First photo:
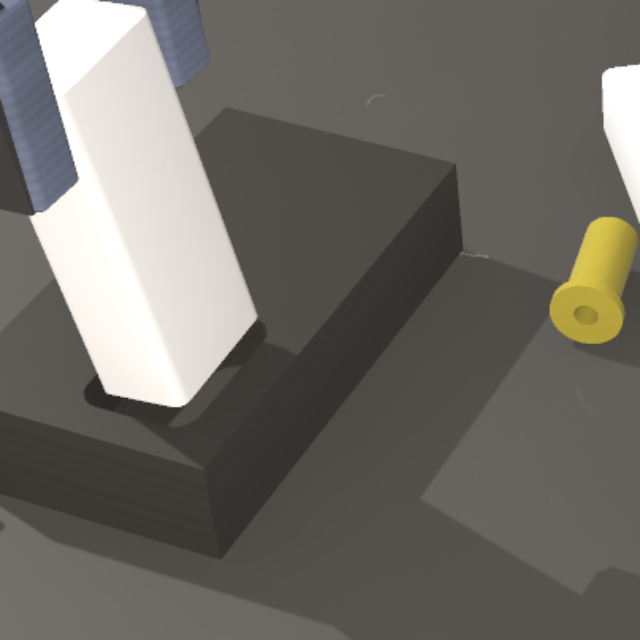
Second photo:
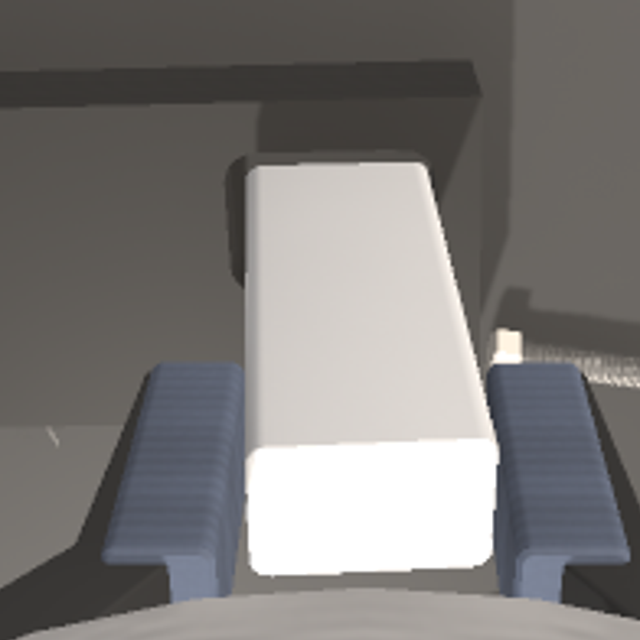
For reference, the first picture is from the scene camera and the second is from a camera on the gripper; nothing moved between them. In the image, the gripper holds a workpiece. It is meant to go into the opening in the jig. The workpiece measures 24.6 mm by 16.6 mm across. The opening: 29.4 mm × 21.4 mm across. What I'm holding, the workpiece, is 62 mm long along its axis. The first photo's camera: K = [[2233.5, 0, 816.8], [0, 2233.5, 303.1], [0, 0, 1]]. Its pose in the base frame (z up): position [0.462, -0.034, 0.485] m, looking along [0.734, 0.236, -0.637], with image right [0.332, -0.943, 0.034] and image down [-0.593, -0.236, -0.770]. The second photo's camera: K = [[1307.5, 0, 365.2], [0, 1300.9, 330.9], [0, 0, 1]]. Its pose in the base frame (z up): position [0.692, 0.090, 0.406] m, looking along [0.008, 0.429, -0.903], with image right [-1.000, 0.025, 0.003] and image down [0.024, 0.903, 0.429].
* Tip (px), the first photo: (182, 352)
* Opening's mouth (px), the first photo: (177, 361)
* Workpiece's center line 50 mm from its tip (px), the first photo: (86, 111)
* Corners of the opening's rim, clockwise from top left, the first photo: (169, 295), (277, 324), (185, 432), (72, 400)
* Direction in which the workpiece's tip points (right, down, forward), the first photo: [0.11, 0.75, 0.65]
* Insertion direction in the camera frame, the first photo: [-0.03, 0.77, 0.64]
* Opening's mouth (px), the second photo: (331, 223)
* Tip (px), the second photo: (337, 217)
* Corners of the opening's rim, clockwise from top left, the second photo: (221, 154), (435, 148), (435, 290), (232, 295)
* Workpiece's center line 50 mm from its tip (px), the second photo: (363, 436)
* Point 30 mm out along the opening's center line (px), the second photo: (326, 311)
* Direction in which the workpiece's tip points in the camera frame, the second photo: [-0.07, -0.54, 0.84]
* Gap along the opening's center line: 3.7 mm
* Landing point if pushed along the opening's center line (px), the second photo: (338, 208)
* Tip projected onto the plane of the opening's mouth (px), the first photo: (185, 368)
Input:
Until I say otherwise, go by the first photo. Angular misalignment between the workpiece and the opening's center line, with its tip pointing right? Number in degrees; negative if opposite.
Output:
8.2
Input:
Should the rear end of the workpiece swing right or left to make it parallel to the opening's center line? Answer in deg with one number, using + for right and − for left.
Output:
8.2
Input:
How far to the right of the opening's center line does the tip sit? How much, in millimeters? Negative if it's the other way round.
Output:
1.1
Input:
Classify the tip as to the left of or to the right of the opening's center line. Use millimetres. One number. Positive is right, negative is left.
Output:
1.1
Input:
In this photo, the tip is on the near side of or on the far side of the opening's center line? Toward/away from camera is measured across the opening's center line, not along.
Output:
Near side
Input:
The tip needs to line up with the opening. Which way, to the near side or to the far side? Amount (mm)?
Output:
Far side, 2.2 mm
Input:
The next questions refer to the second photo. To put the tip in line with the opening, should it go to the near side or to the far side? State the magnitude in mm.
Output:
Far side, 2.4 mm
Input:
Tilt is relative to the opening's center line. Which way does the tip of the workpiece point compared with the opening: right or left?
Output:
Left
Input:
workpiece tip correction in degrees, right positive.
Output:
4.4
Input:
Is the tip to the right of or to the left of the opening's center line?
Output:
Right
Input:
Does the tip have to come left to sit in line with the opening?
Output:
Yes
